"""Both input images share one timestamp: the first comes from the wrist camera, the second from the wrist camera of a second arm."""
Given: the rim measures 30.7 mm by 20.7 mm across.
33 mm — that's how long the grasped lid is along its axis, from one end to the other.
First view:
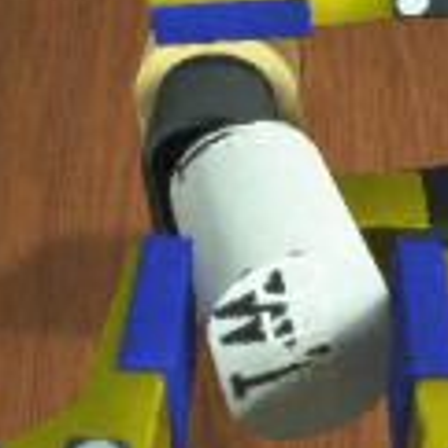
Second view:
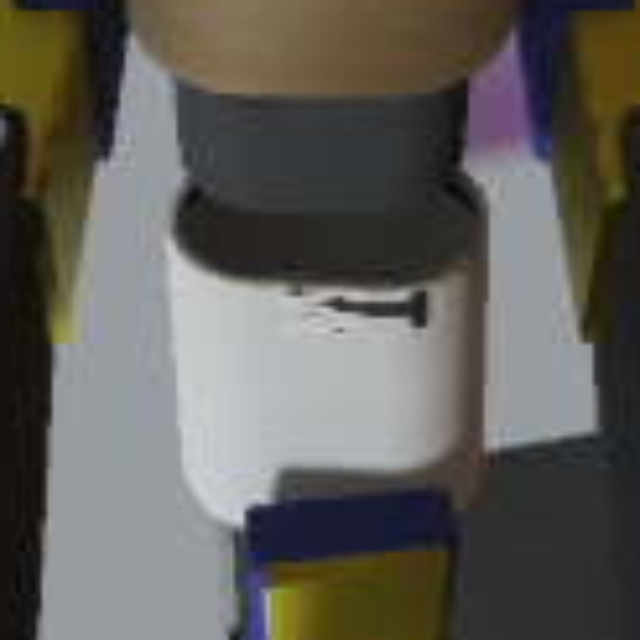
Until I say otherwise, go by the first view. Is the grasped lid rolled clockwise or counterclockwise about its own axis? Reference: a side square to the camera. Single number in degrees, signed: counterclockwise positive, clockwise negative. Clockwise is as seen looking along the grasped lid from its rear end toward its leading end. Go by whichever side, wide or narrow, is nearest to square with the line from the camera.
-6
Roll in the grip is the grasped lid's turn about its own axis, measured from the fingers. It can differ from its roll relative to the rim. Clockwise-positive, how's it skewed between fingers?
-10°
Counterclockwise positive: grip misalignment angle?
+10°
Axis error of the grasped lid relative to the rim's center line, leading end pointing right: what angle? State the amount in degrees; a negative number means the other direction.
-15
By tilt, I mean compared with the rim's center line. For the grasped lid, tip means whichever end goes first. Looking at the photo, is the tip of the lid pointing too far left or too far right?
It's pointing too far left.
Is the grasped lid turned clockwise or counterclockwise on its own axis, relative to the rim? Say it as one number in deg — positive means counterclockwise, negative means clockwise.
5
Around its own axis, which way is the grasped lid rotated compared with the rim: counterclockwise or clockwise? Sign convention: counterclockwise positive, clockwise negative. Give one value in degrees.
5
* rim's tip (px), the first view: (211, 198)
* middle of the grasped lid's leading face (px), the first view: (254, 214)
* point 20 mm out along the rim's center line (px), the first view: (200, 276)
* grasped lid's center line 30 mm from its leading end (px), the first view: (301, 339)
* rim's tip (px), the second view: (321, 132)
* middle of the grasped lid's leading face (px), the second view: (327, 209)
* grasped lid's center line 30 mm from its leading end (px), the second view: (332, 427)
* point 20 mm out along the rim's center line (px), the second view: (321, 246)
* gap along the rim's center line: 4.1 mm
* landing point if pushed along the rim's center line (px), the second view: (328, 185)
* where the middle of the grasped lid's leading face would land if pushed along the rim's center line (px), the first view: (255, 199)
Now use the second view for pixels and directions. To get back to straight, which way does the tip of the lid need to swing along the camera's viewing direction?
Toward the camera
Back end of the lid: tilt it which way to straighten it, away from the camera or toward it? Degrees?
Away from the camera, 15°
